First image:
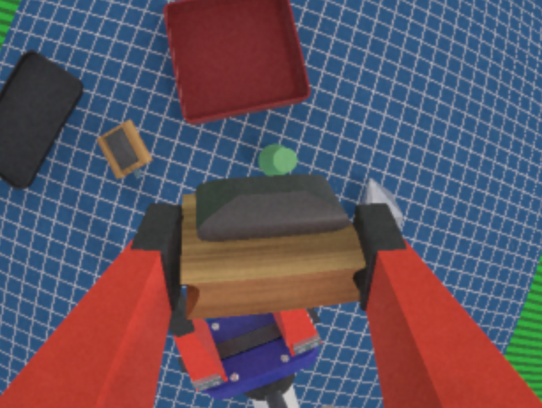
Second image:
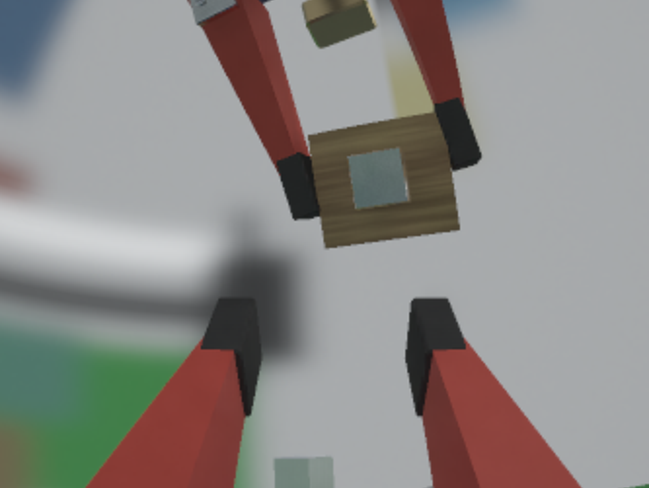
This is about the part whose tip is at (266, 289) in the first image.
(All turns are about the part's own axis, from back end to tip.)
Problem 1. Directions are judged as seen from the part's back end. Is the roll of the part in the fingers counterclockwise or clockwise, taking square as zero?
counterclockwise
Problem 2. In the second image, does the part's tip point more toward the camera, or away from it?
toward
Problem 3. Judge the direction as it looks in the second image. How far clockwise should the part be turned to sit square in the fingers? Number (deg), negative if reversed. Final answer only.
-9
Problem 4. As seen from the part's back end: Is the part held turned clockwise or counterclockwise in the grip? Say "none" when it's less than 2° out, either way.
counterclockwise
